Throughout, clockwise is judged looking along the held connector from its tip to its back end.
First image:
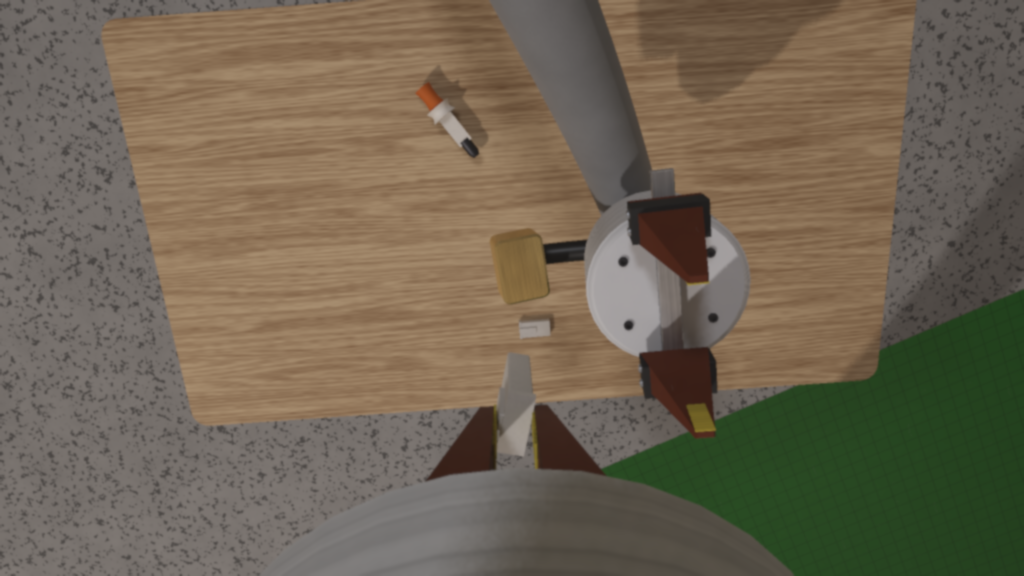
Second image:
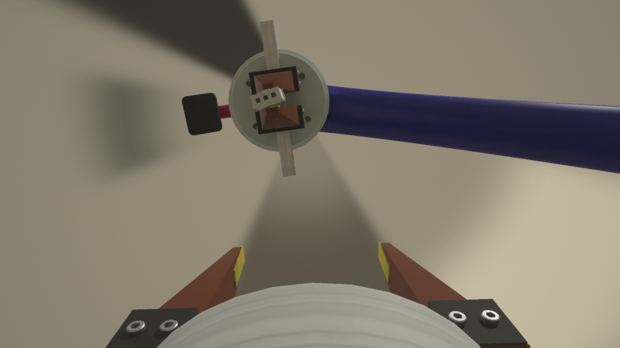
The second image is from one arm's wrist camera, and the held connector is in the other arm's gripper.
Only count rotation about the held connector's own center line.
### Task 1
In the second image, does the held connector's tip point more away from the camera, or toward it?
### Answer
Toward
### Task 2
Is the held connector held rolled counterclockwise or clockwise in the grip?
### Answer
Counterclockwise
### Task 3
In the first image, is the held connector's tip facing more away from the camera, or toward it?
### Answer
Away
